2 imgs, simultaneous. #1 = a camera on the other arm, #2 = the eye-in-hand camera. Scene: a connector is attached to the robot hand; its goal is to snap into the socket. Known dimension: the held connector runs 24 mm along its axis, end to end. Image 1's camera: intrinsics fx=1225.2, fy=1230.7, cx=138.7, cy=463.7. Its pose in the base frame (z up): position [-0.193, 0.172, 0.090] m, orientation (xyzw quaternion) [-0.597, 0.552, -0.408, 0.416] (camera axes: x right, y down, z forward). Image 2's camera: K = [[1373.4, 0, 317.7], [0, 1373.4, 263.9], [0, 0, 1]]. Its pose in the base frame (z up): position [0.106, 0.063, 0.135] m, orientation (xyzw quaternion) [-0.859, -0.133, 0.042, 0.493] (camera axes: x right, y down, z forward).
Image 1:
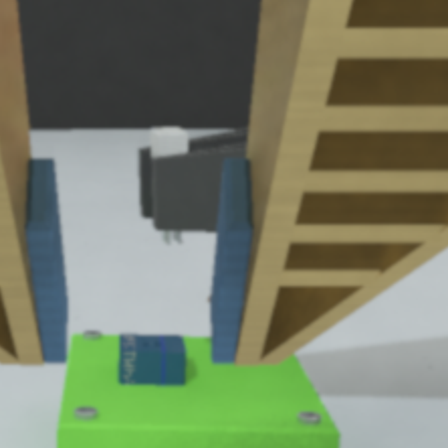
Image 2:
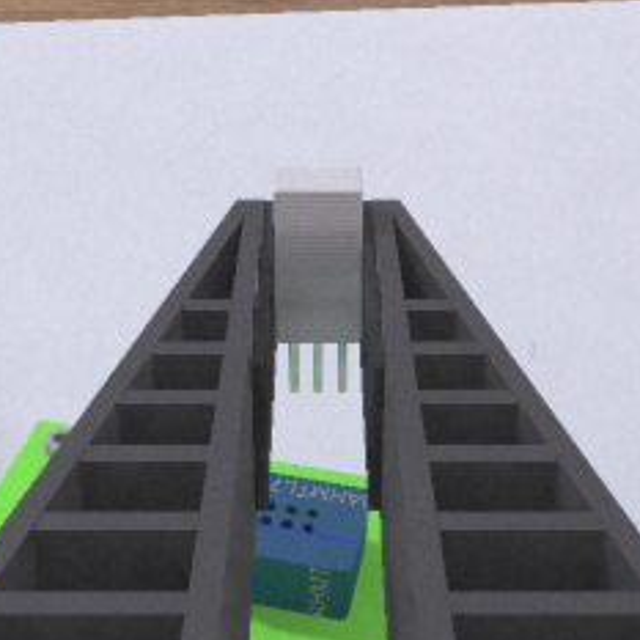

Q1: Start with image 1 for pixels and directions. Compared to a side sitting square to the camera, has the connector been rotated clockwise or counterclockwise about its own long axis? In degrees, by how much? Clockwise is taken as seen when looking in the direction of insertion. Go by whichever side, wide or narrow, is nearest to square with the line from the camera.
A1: Hard to tell from this view: somewhere between 1 degree counterclockwise and 35 degrees counterclockwise. I'd look again from closer, or from another side.
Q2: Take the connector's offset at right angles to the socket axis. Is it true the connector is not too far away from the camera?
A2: No
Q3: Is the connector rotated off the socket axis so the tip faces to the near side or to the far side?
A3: Far side
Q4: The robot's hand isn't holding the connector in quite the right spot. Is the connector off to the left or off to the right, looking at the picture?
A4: It's off to the right.
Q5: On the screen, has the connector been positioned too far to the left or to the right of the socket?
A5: It has been positioned too far to the right.
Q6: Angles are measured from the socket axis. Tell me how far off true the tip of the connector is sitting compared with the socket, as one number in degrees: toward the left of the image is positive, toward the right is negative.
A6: -4°
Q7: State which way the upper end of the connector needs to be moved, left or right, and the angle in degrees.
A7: Right, 4 degrees
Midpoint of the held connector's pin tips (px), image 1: (171, 241)
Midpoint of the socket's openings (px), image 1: (152, 342)
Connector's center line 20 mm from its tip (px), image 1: (169, 148)
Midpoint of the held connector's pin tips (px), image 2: (318, 384)
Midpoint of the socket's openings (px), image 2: (289, 516)
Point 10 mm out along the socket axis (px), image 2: (294, 449)
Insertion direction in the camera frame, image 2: [-0.06, 0.86, 0.51]
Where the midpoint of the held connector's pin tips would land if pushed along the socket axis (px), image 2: (306, 541)
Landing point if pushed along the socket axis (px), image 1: (168, 340)
